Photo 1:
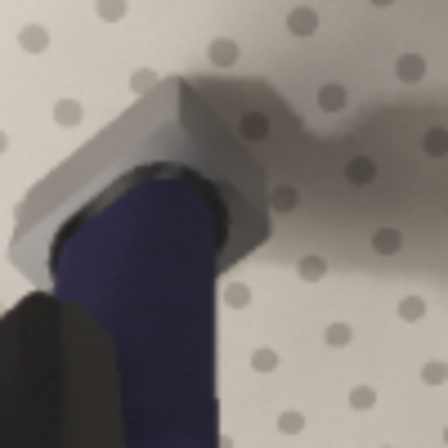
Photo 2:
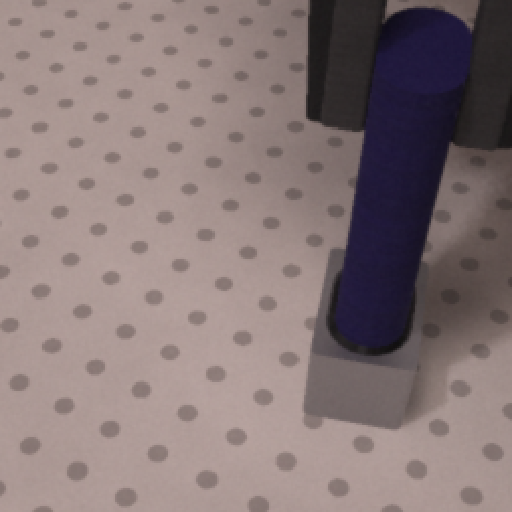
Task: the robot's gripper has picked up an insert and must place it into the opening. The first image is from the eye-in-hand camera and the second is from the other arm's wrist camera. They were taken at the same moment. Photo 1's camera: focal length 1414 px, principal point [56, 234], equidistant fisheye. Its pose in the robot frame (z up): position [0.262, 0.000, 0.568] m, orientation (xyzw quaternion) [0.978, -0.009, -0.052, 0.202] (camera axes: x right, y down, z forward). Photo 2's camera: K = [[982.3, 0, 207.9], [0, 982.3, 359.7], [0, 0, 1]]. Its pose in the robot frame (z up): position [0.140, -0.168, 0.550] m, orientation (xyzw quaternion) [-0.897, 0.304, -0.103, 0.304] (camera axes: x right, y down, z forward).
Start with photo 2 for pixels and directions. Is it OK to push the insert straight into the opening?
Yes. It's lined up and straight, so push it straight in.
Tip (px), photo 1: [136, 248]
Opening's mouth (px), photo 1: [138, 243]
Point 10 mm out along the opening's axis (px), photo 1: [134, 273]
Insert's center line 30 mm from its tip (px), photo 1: [125, 349]
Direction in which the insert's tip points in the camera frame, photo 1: [0.10, -0.39, 0.91]
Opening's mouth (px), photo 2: [371, 306]
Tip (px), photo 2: [372, 304]
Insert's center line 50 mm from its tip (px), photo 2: [410, 117]
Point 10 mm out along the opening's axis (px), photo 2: [377, 275]
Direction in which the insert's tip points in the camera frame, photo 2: [0.00, 0.61, 0.79]
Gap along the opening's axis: 1.1 mm
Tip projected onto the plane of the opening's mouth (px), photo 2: [371, 307]
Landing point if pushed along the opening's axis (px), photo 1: [136, 245]
